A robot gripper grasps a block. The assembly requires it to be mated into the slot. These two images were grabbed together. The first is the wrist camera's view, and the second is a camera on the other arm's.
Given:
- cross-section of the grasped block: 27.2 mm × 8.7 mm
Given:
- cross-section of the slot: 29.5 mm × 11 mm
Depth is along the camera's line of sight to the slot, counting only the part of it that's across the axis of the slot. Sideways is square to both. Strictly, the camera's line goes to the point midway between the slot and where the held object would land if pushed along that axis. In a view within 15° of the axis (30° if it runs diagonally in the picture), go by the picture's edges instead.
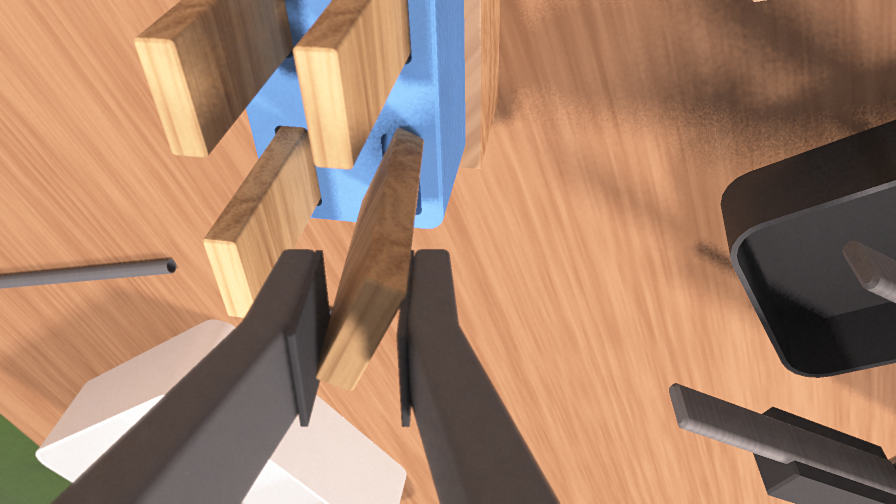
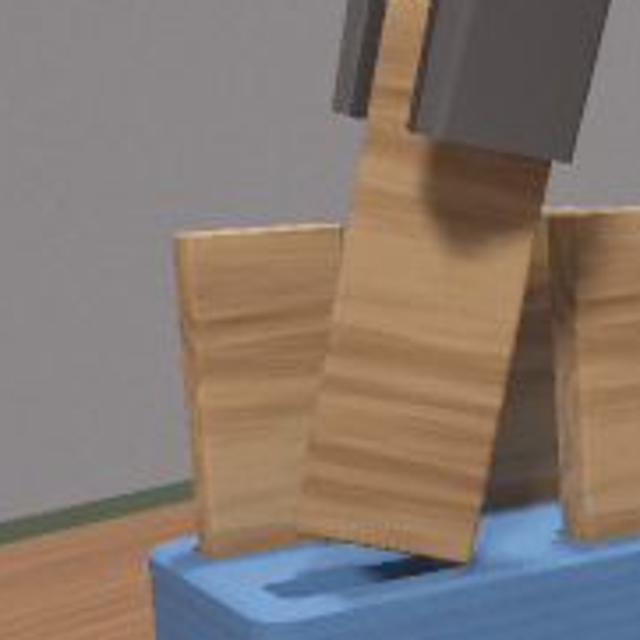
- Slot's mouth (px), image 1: (402, 176)
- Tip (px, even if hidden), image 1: (392, 171)
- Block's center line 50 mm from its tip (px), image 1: (374, 257)
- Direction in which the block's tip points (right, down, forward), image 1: [0.01, -0.50, 0.86]
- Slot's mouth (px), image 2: (363, 575)
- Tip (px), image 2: (382, 542)
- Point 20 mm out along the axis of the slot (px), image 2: (353, 445)
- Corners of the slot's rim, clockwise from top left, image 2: (258, 586), (433, 553), (466, 566), (285, 601)
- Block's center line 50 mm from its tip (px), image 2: (444, 219)
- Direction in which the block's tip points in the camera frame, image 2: [-0.20, 0.96, 0.19]
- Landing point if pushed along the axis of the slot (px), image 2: (384, 568)
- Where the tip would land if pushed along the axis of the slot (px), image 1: (395, 163)

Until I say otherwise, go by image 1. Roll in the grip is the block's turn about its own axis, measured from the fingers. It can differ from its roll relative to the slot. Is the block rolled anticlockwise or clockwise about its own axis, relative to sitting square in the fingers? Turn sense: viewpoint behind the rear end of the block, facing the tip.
Clockwise

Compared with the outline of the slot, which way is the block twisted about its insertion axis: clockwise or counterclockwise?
It's twisted clockwise.

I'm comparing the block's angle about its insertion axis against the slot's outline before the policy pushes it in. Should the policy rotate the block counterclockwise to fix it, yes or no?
Yes.

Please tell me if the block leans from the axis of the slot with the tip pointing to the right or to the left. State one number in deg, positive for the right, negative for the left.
-5

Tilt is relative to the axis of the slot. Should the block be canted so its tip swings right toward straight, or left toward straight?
Right

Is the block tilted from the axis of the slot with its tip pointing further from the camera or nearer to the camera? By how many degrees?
Further, 14°

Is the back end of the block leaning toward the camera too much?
Yes

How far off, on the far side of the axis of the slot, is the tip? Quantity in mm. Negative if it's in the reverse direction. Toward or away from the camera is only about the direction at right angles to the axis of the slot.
-3.4

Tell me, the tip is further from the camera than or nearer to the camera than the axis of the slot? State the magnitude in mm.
Nearer, 3.4 mm
